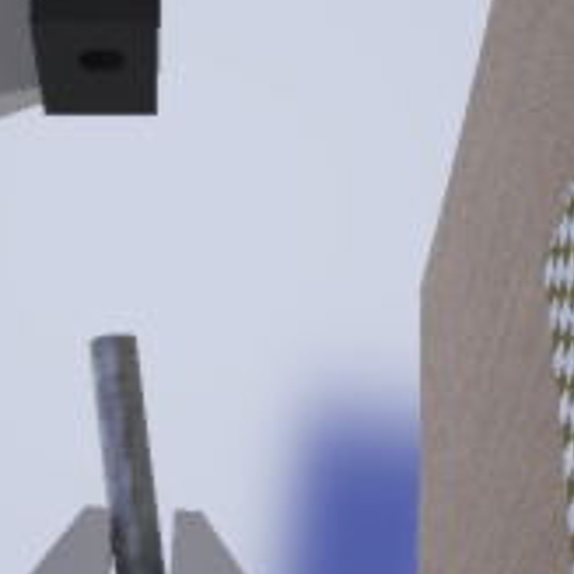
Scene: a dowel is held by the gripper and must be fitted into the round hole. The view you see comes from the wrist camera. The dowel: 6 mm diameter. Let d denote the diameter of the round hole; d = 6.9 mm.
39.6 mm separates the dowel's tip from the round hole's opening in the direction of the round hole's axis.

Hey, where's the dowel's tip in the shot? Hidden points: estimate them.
[112, 340]

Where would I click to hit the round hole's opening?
[101, 60]

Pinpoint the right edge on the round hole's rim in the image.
[126, 61]

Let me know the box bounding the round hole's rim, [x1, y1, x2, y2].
[77, 48, 126, 72]

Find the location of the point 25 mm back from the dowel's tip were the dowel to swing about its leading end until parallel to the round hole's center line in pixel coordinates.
[110, 540]

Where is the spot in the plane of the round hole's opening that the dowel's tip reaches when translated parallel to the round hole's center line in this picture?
[117, 61]

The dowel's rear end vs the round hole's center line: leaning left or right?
Right

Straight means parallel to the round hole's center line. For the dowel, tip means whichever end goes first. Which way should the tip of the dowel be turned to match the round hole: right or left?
Right
